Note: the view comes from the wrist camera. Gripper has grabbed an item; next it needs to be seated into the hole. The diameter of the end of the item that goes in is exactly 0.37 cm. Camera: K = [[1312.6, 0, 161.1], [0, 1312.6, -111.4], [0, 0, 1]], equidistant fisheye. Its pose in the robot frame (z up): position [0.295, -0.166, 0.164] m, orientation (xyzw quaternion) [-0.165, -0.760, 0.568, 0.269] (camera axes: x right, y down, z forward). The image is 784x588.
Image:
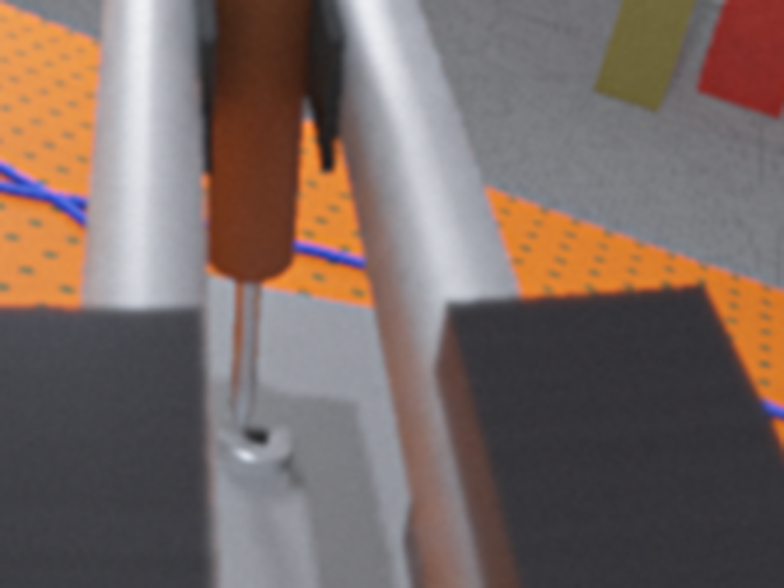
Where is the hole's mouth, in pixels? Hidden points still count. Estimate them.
[257, 435]
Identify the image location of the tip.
[241, 430]
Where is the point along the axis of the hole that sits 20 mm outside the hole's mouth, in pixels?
[292, 327]
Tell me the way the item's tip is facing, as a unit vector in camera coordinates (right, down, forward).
[0.00, 0.92, 0.39]
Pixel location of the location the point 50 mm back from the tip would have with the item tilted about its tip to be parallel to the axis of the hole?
[330, 138]
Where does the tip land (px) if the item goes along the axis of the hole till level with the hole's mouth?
[240, 431]
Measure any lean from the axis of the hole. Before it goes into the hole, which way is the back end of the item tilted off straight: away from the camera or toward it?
The back end is tilted 14° toward the camera.
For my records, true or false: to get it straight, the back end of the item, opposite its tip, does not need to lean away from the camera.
False
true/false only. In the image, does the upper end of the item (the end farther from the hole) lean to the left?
true
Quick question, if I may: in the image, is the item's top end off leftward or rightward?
It is off 10° leftward.
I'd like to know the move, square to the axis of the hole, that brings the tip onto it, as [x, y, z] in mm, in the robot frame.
[-2.0, 1.7, 0.0]
